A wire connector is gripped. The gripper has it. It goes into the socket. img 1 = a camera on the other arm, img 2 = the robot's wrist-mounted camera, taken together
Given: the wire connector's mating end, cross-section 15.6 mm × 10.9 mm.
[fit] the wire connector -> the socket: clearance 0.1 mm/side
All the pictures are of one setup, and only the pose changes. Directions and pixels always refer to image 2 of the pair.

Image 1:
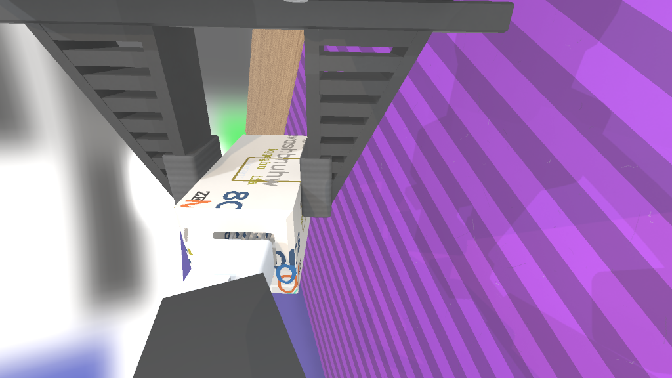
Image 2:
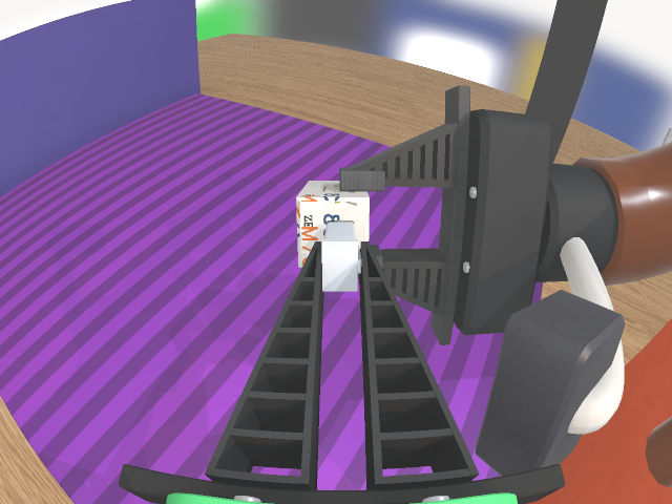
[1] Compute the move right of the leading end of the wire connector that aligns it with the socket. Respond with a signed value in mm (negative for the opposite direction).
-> 0.0
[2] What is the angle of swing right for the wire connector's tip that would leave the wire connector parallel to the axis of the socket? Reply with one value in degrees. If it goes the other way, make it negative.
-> 0
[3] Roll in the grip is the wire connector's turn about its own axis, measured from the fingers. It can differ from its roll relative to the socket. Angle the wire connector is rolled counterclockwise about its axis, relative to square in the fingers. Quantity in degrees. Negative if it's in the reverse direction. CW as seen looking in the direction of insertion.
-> 0
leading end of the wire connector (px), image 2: [340, 241]
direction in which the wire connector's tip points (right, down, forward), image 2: [0.00, -0.29, 0.96]

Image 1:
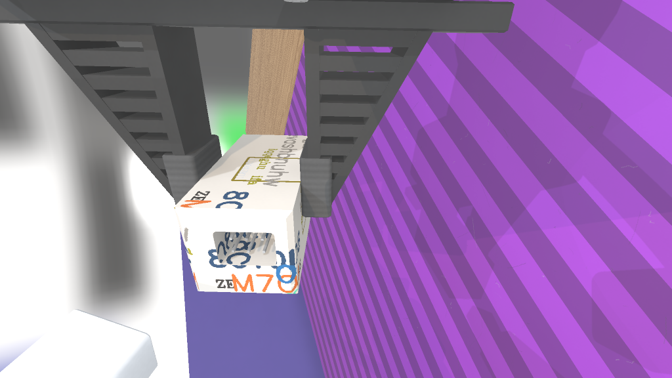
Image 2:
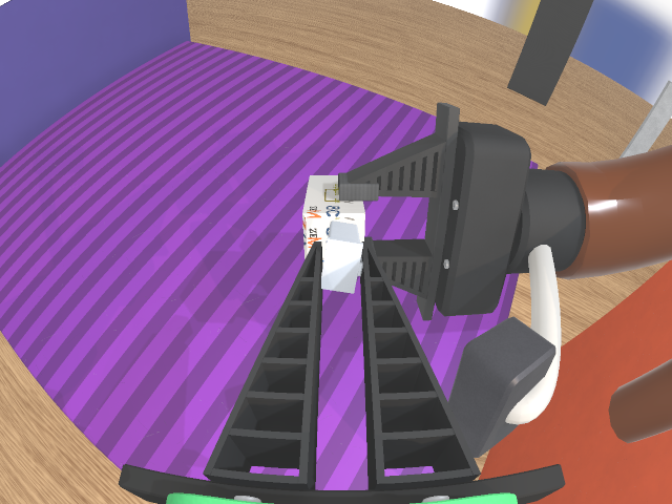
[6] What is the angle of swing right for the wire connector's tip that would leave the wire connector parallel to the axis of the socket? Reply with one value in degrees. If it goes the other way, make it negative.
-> -1
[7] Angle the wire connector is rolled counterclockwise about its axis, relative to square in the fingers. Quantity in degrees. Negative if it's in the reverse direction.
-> -9
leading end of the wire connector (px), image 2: [341, 241]
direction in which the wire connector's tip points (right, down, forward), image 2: [0.00, -0.29, 0.96]
